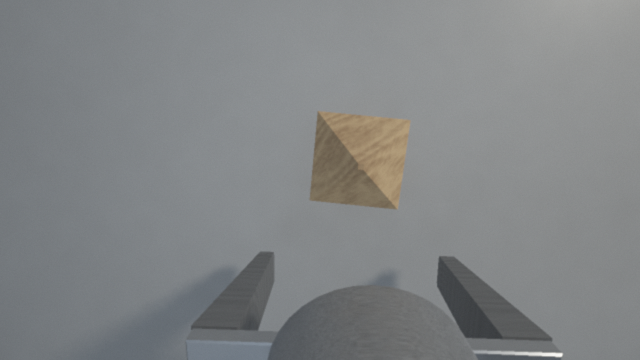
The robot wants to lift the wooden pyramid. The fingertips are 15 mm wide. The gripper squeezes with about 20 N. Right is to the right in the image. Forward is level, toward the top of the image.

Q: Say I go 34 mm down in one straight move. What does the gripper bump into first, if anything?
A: The table
